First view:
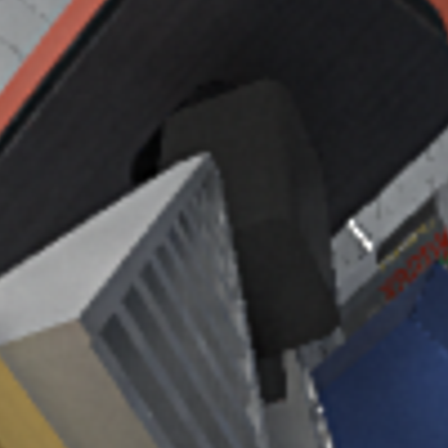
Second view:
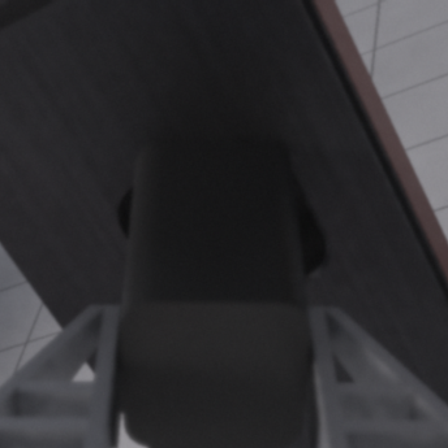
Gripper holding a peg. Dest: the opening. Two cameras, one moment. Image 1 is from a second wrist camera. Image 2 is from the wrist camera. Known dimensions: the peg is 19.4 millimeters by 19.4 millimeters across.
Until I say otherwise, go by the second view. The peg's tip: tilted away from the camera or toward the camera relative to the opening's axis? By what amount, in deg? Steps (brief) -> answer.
If it were straight, the peg would be seen about 30° from end-on
It's seen about 30° from end-on
Its back end leans 30 - 30 = 0°
So: 0°
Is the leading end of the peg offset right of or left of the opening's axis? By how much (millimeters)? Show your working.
Tip at [213, 209], opening at [225, 234]
Gap along the axis ≈ 0.1 mm
Pushed straight in, it lands at [213, 208]
Its miss has a component of 11.7 px left
Scale that way ≈ 7.77 px/mm
Offset = 11.7 / 7.77 = 1.5 mm
So: left, 1.5 mm
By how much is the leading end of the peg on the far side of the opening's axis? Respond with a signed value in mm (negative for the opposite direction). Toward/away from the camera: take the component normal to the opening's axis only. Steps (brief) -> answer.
The second view: tip at [213, 209], opening at [225, 234]
The first view: tip at [243, 150], opening at [224, 166]
Let g be the gap along the axis, d the offset away from the second view's camera, and s the offset to the right in the second view
s ≈ -1.5 mm
In the second view it looks -3.2 mm out along the axis: 0.52 g + 0.86 d + 0.01 s = -3.2
In the first view it looks 2.8 mm across the axis (right is positive): -0.9 d + 0.43 s = 2.8
Solving: g = 0.2 mm, d = -3.8 mm
So: -3.8
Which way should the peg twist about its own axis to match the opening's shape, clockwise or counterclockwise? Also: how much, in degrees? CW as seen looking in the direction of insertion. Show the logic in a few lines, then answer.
Across its tip, its midline runs from [137, 208] to [289, 210]
Matched to the opening, that would run from [146, 239] to [282, 178]
So it's rolled about 28° clockwise
So: counterclockwise, 28°
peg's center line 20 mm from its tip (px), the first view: [244, 226]
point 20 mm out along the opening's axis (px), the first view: [223, 244]
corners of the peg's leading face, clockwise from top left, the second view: [135, 140], [293, 141], [285, 273], [139, 272]
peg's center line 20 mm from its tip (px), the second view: [213, 296]
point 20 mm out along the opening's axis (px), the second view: [227, 323]
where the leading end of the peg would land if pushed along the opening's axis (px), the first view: [243, 149]
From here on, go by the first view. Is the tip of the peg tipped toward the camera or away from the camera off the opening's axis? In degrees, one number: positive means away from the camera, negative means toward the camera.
0
